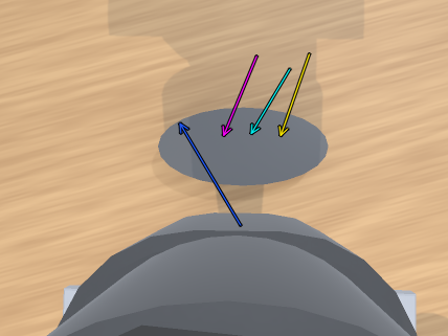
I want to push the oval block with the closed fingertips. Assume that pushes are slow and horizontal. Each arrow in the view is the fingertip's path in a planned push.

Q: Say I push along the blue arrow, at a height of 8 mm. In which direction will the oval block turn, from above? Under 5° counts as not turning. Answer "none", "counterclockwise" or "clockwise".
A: clockwise

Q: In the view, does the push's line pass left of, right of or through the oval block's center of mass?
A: Left of it

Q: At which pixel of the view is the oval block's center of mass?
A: (243, 148)

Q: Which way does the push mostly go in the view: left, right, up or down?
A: up

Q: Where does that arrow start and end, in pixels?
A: From (240, 225) to (180, 123)
